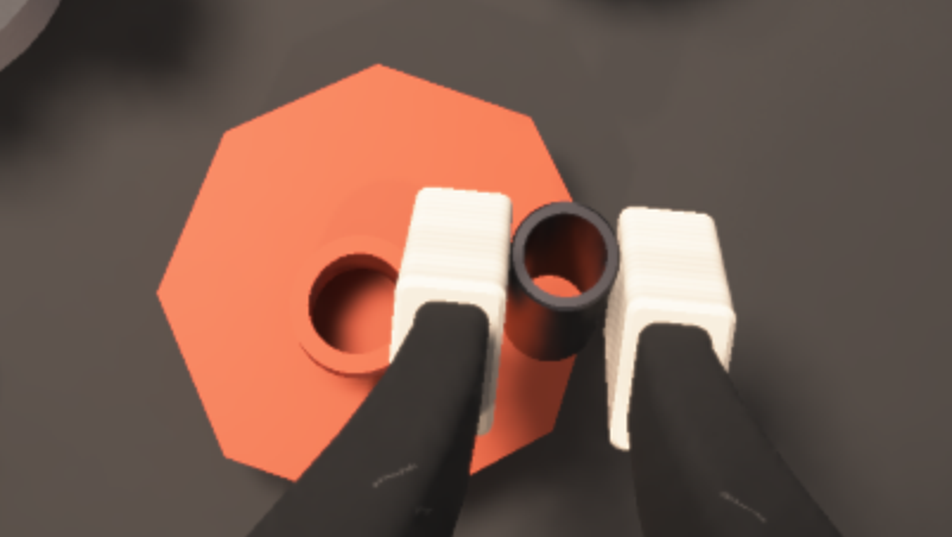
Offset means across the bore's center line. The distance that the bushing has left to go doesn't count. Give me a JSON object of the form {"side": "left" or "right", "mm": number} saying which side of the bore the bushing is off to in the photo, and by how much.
{"side": "right", "mm": 17.8}
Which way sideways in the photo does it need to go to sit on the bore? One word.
left
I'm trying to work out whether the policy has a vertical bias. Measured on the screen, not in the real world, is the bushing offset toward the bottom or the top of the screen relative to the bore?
Bottom
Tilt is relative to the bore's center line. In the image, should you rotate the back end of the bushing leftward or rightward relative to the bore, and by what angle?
Rightward, 2.6°
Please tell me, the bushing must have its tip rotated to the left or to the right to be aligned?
To the left.
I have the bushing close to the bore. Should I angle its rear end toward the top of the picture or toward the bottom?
Bottom
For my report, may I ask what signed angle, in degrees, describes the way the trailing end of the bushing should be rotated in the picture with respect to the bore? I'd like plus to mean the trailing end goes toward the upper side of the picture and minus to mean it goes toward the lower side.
-6.8°
